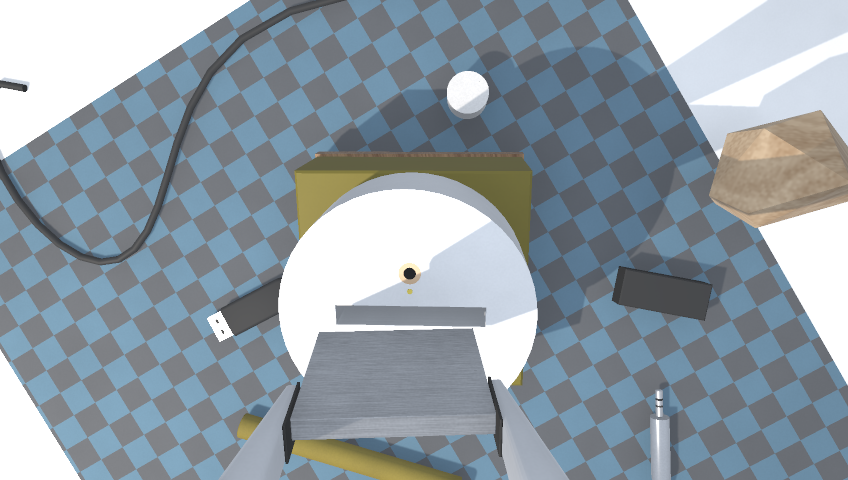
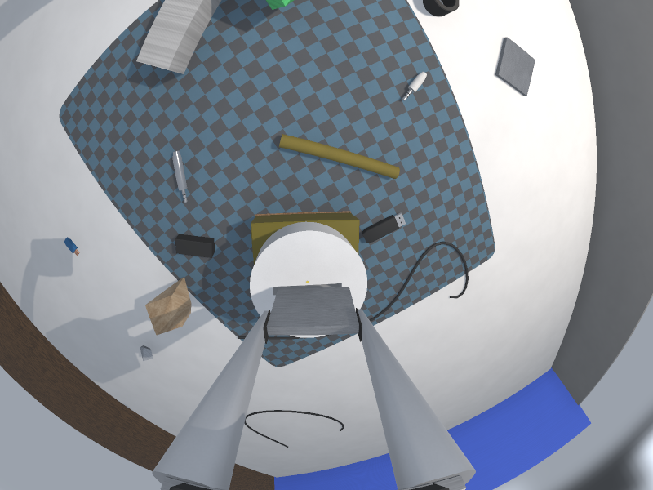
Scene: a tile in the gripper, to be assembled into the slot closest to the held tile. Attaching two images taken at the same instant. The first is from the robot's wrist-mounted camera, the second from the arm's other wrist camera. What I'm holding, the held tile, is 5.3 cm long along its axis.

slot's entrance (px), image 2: [307, 289]
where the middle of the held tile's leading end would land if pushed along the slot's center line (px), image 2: [312, 285]
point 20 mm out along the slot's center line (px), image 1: [405, 340]
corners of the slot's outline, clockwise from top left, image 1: [335, 305], [485, 307], [485, 327], [336, 324]
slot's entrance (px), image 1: [410, 316]
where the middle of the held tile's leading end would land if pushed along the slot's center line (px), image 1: [399, 324]
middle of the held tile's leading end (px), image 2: [313, 291]
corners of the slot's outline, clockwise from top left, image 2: [272, 286], [341, 283], [341, 291], [273, 295]
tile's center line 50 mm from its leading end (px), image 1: [394, 421]
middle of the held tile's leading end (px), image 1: [396, 338]
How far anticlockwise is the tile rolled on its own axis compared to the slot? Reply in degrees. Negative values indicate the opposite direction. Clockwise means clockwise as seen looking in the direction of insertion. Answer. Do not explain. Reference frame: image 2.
0
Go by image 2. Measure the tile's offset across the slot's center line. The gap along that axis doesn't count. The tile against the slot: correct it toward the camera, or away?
away
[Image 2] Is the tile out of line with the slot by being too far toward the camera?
Yes
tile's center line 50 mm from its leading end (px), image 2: [312, 328]
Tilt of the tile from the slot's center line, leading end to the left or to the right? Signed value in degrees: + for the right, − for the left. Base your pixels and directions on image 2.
+5
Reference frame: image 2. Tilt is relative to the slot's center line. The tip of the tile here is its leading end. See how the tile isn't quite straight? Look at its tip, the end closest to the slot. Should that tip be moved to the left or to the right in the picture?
Left
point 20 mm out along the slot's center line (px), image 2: [309, 301]
